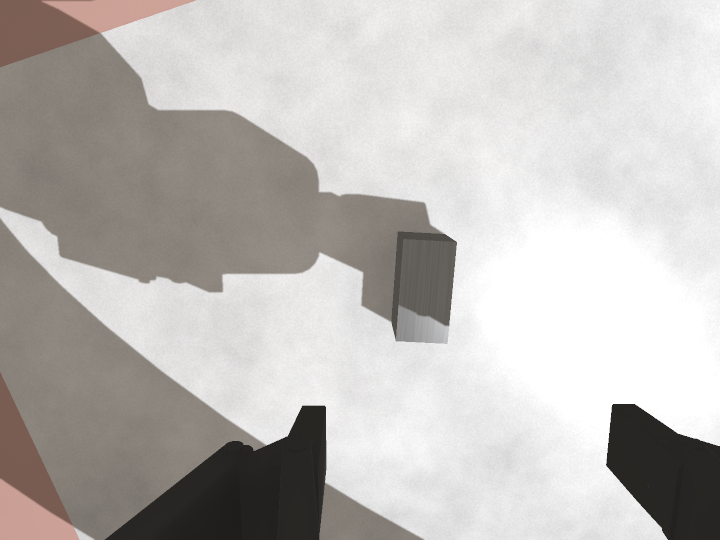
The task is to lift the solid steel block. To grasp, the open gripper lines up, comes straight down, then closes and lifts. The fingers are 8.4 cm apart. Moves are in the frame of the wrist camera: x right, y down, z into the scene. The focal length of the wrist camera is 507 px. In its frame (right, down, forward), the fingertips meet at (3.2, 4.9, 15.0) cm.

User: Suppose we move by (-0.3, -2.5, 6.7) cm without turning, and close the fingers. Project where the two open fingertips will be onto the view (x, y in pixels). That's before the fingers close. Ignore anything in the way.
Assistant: (328, 327) and (524, 327)

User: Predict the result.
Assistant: The fingers miss it, and close on air.

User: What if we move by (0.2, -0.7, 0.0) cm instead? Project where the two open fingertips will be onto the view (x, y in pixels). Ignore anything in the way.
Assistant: (332, 414) and (615, 412)

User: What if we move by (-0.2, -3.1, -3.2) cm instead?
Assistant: (310, 347) and (668, 346)

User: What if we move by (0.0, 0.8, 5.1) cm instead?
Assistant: (334, 415) and (545, 414)

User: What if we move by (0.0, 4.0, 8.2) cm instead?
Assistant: (338, 465) and (521, 464)

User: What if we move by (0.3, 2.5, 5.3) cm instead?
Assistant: (343, 455) and (552, 454)

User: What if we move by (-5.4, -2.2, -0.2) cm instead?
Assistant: (142, 365) and (429, 364)
